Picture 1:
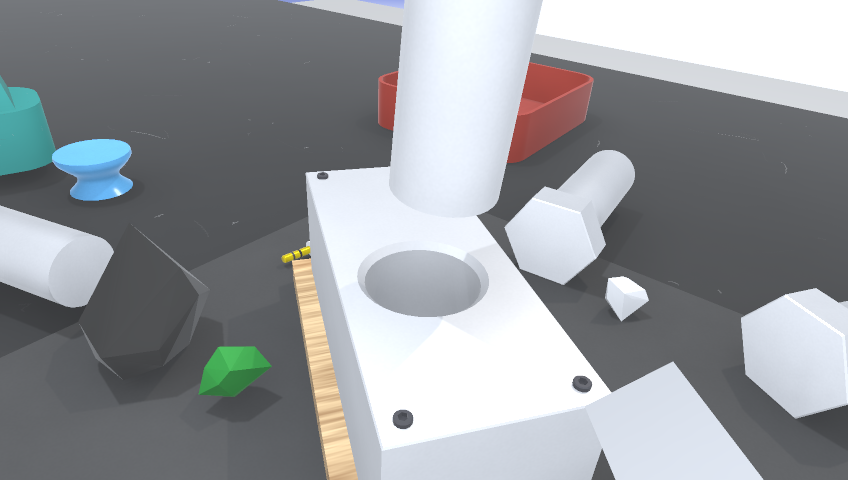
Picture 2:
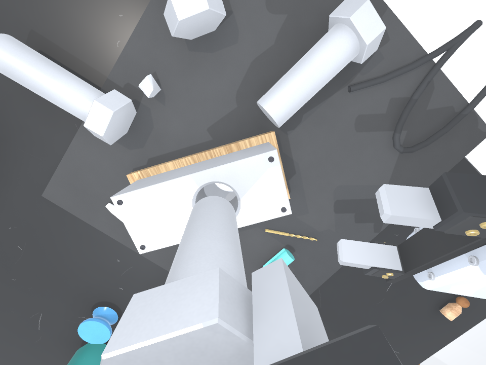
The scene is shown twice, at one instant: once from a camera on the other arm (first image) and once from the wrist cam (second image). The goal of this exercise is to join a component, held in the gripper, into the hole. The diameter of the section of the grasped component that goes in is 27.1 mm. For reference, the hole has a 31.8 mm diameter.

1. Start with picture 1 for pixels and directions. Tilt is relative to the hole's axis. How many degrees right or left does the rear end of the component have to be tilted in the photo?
3.5° left.
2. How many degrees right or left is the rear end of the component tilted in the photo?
3.5° right.
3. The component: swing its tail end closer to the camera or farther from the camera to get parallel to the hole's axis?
farther
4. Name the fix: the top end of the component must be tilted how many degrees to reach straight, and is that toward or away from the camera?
4.3 degrees away from the camera
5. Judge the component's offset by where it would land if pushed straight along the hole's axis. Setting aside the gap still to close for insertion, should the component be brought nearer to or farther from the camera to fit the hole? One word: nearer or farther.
farther
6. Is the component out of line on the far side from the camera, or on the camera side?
On the camera side, 0.8 mm.
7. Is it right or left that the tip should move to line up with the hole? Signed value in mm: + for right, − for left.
-3.6
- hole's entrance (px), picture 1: [423, 275]
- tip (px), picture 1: [444, 186]
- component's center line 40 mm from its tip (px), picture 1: [470, 16]
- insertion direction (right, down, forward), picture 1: [-0.05, 0.85, 0.53]
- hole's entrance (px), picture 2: [216, 204]
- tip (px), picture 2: [213, 217]
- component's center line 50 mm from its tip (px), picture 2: [208, 270]
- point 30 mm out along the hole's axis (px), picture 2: [211, 224]
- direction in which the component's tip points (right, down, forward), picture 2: [-0.10, -0.25, 0.96]
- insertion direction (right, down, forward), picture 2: [-0.02, -0.31, 0.95]
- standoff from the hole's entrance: 27.2 mm
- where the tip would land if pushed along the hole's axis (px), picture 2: [217, 200]
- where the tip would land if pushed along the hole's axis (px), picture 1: [436, 277]
